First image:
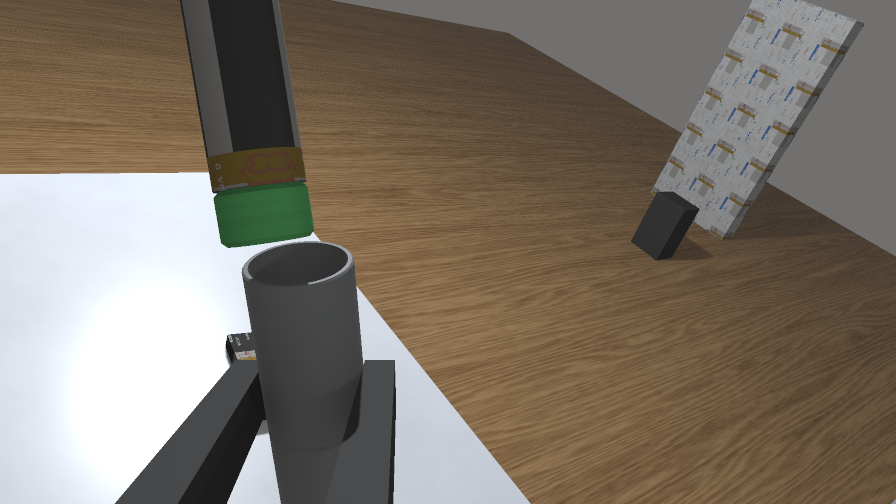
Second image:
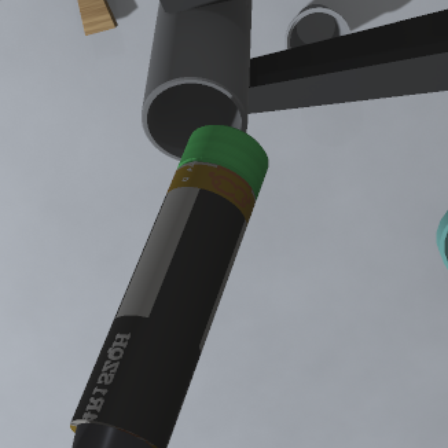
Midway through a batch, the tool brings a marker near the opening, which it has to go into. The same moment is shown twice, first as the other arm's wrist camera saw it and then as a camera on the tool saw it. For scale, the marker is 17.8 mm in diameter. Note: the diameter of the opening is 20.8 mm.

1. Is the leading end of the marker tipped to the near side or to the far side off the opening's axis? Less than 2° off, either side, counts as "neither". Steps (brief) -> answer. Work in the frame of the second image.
If it were straight, the marker would be seen about 39° from end-on
It's seen about 54° from end-on
Its back end leans 54 - 39 = 15° to the far side, so its leading end points to the near side
Final answer: Near side
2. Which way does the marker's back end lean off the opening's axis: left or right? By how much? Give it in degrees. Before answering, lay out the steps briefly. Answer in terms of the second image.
Leading end at [230, 150]
50 mm back along its center line: [151, 353]
If it were straight, that would be at [220, 331]
The difference has a component of 68.2 px left
At about 5.48 px/mm, that's 68.2 / 5.48 = 12.4 mm
Its back end leans asin(12.4 / 50) = 14° that way, so its leading end points right
Final answer: Left, 14°
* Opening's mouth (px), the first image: [298, 262]
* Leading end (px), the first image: [269, 241]
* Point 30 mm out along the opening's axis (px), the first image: [280, 121]
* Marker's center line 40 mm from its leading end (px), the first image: [235, 33]
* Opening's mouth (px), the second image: [194, 123]
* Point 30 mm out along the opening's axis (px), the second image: [185, 218]
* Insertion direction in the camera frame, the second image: [0.01, -0.77, 0.64]
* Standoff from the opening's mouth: 8.1 mm
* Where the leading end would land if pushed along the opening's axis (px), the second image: [231, 126]
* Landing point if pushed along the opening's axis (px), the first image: [274, 278]
